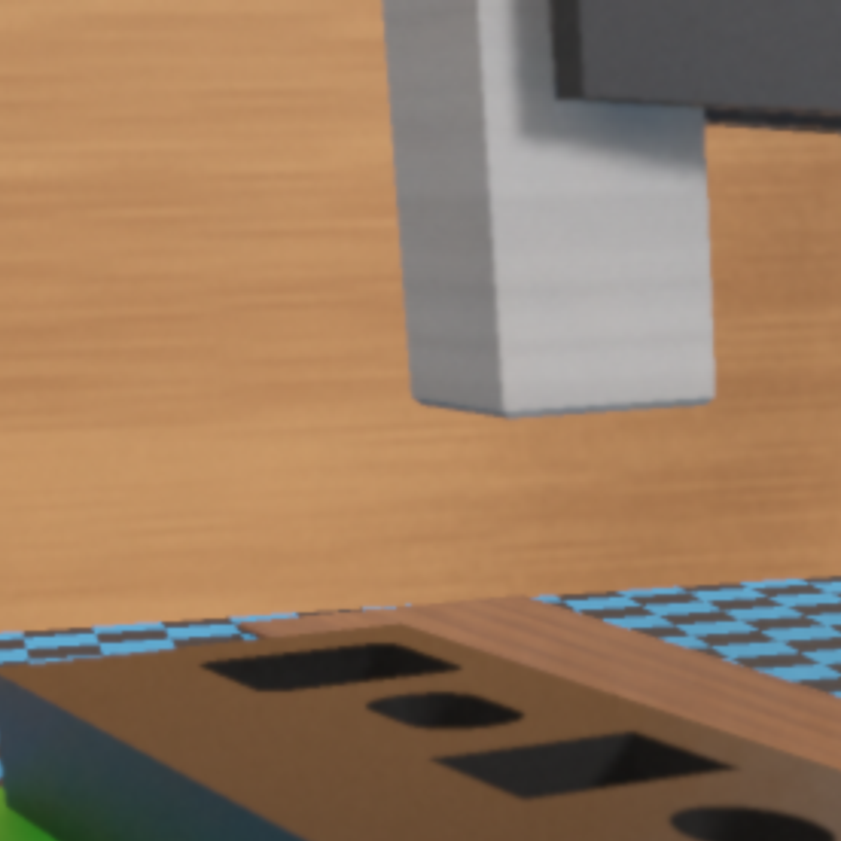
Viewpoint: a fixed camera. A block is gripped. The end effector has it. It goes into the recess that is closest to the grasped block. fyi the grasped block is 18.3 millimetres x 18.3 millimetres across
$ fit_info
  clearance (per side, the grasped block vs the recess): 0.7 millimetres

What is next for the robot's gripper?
It's lined up and straight, so slide it straight in.
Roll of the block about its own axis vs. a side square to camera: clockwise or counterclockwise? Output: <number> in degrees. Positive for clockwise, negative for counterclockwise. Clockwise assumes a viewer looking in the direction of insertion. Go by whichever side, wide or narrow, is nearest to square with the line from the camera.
-25.2
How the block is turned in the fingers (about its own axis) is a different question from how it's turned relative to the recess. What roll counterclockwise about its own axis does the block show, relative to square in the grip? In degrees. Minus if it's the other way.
0.0
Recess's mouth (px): x=581, y=763
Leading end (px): x=561, y=405
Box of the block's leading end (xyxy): [421, 392, 704, 419]
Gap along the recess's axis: 0.0294 m
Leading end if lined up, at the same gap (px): x=561, y=405
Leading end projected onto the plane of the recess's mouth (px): x=581, y=763
